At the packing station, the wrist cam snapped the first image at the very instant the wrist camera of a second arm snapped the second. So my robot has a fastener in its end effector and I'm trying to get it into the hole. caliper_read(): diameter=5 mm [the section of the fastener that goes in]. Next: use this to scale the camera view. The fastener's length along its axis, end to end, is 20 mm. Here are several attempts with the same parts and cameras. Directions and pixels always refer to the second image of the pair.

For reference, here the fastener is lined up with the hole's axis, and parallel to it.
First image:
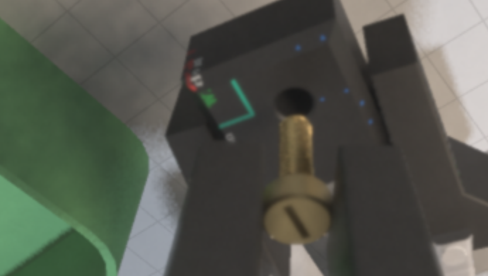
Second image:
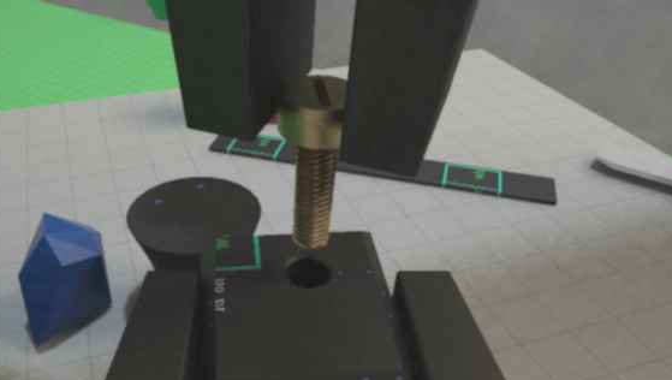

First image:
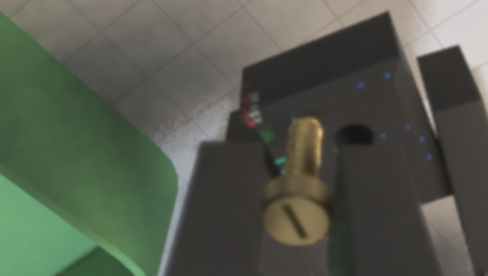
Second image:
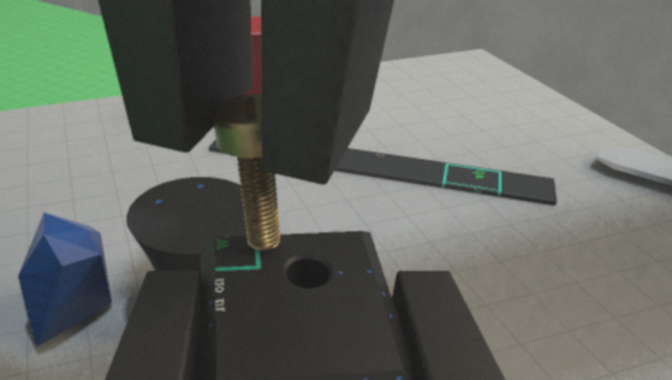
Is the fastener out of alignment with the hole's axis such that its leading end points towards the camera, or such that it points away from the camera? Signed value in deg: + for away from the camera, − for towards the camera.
-3
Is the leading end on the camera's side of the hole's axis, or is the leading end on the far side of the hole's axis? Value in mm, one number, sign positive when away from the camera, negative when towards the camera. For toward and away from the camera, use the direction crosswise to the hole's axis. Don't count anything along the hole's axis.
5.2

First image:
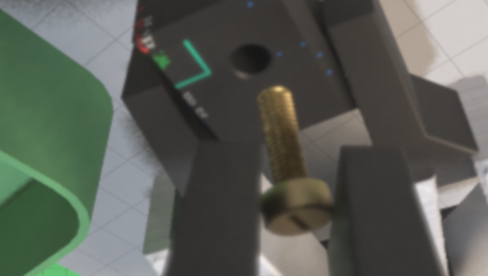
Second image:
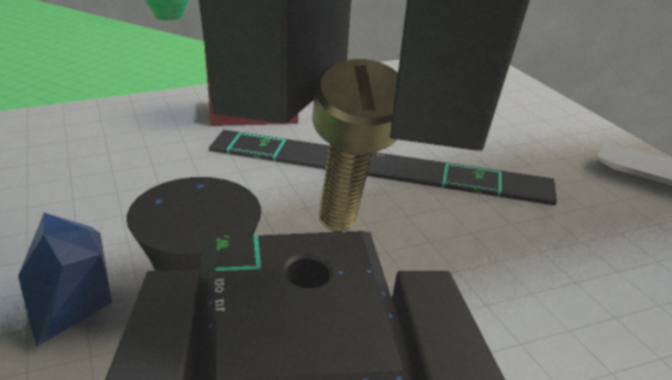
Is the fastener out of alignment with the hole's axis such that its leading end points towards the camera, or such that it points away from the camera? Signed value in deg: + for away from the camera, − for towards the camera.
14

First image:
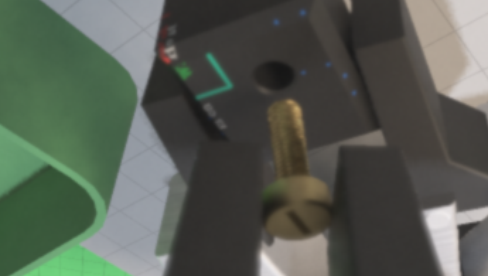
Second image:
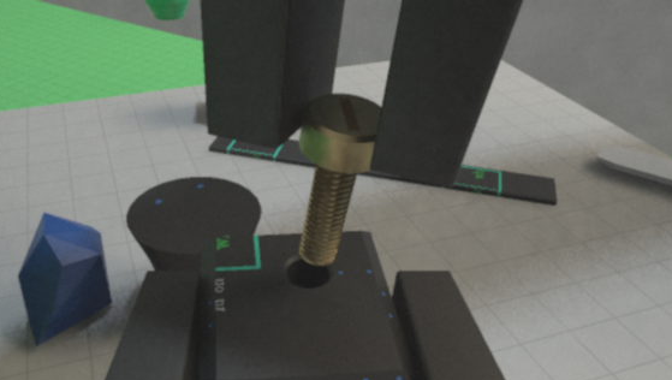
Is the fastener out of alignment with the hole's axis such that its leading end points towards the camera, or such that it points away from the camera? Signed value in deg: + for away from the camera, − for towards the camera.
2
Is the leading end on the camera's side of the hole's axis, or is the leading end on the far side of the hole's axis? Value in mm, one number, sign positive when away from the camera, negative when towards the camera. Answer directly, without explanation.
-2.1
